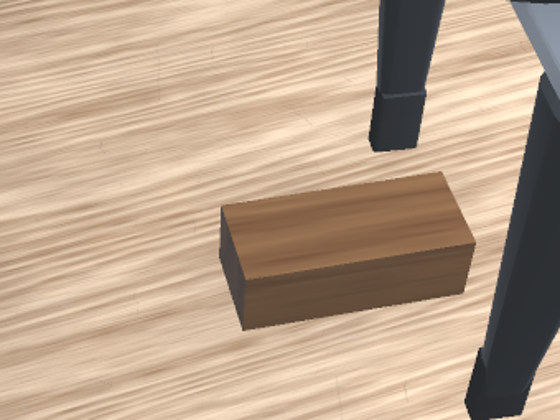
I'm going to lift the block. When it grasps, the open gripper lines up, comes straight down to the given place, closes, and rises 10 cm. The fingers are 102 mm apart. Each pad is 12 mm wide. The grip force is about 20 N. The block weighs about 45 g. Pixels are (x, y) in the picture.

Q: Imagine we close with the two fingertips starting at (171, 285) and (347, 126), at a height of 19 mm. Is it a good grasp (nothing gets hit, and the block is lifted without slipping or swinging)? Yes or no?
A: No
